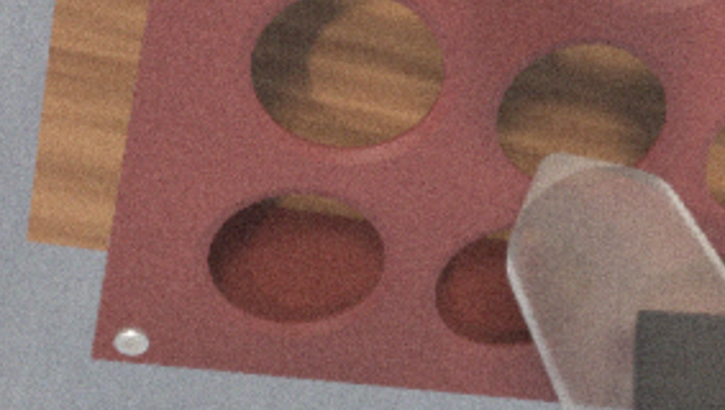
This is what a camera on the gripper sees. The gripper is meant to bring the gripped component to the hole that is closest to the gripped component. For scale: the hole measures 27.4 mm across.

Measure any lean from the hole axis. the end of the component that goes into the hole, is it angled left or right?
left

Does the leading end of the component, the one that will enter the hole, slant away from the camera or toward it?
away

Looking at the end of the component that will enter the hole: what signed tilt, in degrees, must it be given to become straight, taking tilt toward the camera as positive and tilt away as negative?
8°

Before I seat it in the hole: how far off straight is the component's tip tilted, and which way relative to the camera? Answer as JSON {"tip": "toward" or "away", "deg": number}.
{"tip": "away", "deg": 8}

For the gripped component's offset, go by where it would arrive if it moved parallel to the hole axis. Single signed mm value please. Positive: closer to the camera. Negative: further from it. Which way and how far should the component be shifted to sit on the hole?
-2.0

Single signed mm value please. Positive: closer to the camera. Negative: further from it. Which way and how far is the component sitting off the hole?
2.0

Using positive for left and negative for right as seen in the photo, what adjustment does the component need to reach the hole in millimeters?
-6.0 mm

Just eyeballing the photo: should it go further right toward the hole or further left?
It should go further right.

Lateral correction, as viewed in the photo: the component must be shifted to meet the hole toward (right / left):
Right
